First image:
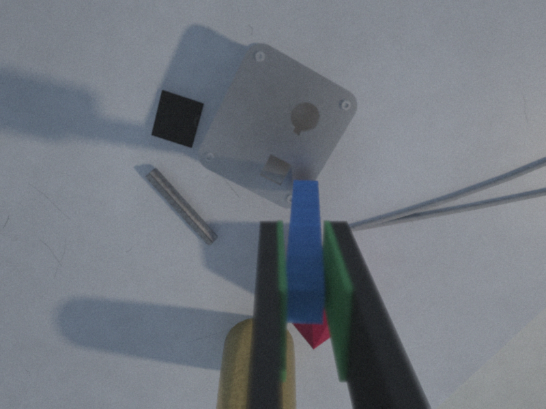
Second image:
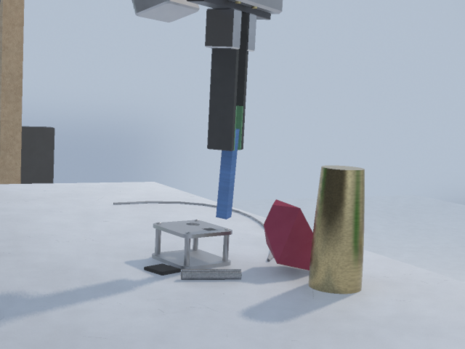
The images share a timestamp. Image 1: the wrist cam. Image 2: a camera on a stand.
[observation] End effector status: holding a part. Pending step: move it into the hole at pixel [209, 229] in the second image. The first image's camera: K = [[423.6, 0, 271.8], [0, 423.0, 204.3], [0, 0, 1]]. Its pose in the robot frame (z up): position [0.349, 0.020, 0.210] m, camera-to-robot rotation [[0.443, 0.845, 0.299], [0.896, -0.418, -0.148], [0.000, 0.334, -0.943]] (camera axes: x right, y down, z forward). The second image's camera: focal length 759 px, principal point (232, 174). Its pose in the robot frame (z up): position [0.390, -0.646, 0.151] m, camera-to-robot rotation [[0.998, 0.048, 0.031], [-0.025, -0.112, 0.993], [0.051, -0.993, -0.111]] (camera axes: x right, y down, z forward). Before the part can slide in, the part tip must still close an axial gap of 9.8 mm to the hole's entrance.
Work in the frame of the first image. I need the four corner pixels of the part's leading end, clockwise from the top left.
(293, 180), (318, 180), (317, 203), (293, 202)

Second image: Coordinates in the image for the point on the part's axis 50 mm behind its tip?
(228, 161)

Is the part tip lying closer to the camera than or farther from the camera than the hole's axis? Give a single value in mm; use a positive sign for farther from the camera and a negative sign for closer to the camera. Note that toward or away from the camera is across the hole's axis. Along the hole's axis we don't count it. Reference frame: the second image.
8

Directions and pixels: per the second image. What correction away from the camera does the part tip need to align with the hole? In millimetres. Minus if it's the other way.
-8

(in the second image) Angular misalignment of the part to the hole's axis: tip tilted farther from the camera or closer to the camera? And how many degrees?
farther, 6 deg

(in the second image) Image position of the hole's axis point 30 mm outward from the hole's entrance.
(211, 194)

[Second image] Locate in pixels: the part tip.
(223, 217)

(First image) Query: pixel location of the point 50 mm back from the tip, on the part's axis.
(304, 251)

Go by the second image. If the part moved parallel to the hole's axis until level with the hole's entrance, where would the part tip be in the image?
(223, 228)

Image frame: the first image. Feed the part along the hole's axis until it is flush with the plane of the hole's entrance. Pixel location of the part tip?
(303, 184)

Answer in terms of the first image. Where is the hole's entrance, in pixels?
(275, 170)

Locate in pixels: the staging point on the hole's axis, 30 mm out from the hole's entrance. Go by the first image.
(276, 190)

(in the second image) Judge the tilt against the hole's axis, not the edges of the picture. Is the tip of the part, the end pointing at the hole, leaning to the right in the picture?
No

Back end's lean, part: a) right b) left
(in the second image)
a

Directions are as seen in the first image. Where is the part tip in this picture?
(305, 191)

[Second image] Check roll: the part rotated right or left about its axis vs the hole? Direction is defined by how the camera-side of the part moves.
right

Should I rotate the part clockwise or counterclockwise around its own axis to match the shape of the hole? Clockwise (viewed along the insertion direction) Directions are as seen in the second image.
clockwise

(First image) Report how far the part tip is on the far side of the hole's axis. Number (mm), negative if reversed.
9

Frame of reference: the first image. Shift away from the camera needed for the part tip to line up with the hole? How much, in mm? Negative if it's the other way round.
-9

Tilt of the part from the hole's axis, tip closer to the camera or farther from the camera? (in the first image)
closer
